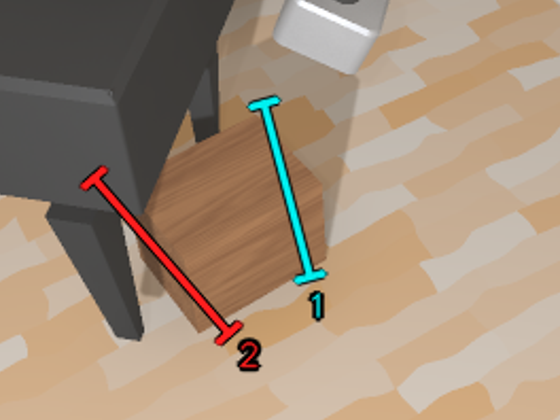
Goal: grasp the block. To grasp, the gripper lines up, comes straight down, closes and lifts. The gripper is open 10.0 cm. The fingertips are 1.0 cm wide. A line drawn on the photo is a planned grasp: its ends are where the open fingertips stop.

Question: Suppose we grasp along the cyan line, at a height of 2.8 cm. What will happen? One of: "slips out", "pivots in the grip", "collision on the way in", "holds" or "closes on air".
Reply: slips out
